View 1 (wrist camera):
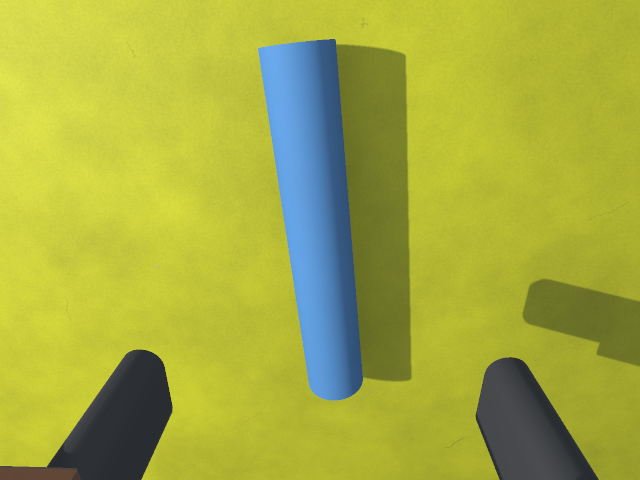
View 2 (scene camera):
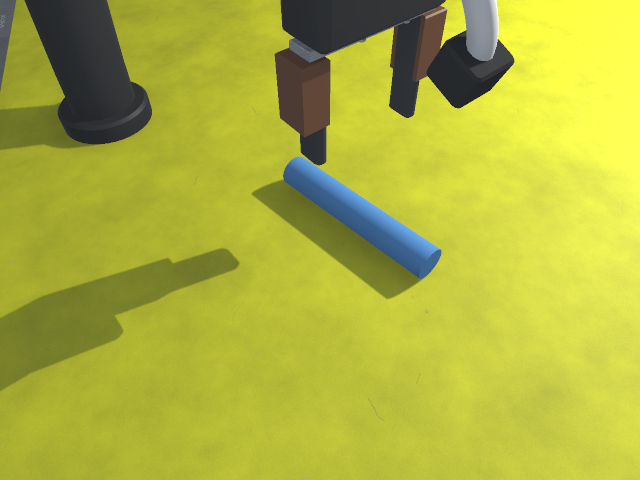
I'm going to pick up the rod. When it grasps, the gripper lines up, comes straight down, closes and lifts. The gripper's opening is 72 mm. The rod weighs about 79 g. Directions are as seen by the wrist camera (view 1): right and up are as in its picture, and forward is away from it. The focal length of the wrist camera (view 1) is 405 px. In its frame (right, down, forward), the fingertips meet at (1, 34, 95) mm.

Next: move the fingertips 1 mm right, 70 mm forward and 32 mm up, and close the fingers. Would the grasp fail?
Yes

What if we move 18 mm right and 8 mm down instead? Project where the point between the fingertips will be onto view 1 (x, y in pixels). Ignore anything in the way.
(397, 419)

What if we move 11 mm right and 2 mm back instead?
(369, 389)

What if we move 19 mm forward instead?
(320, 361)

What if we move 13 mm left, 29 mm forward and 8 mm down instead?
(280, 377)

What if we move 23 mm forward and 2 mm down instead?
(322, 364)

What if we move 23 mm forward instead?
(322, 357)
